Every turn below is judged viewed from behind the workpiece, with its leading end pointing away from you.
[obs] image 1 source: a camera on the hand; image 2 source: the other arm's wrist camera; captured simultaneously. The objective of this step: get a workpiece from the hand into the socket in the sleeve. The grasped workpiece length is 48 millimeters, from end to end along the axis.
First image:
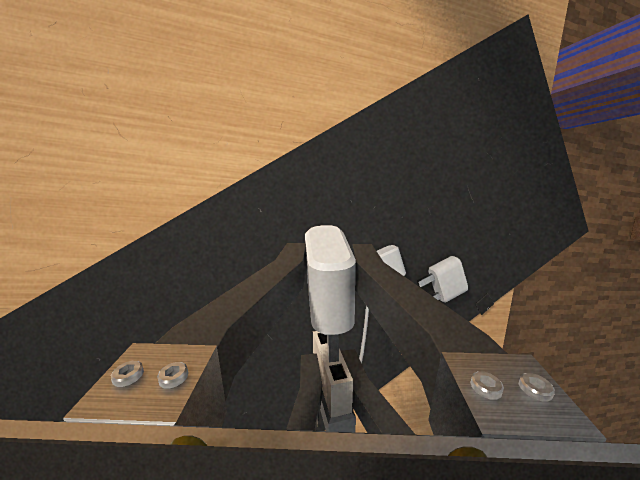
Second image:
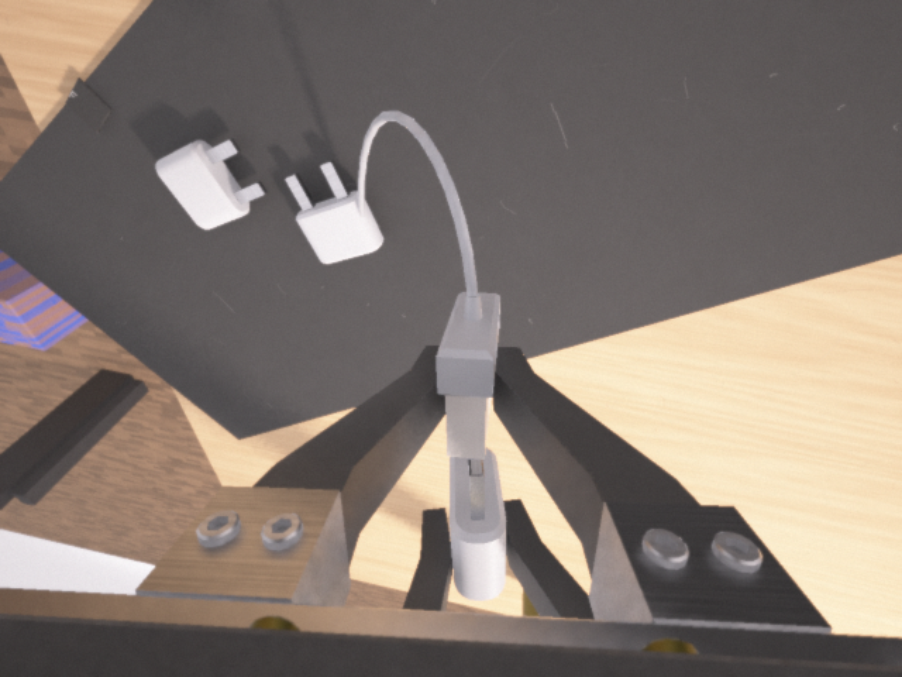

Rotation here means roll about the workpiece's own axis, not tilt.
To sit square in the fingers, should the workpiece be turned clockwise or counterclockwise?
clockwise

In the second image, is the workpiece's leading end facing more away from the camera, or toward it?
toward

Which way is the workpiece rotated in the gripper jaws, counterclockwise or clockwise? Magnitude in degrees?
counterclockwise, 7.2°
